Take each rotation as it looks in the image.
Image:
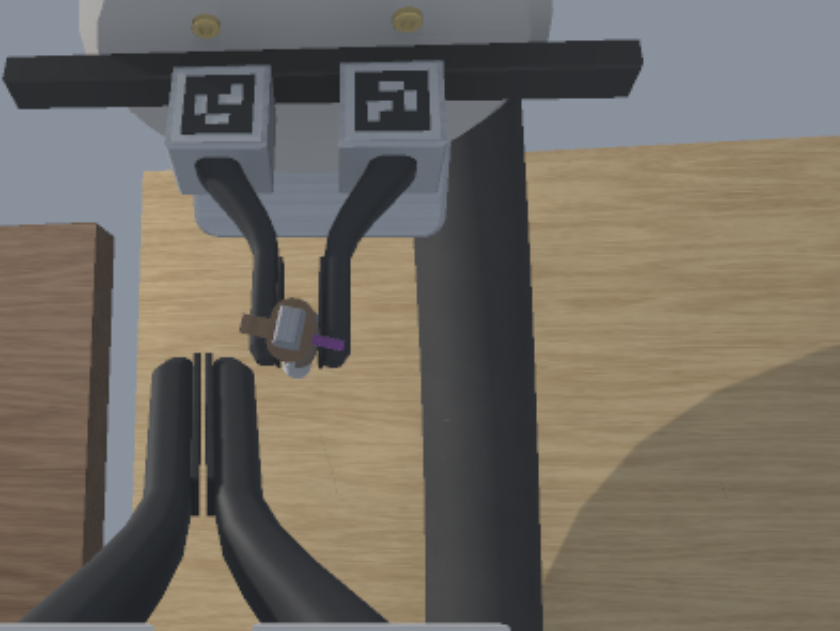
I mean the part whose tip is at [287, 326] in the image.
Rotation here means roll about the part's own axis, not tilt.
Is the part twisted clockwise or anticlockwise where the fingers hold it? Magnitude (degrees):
clockwise, 11 degrees
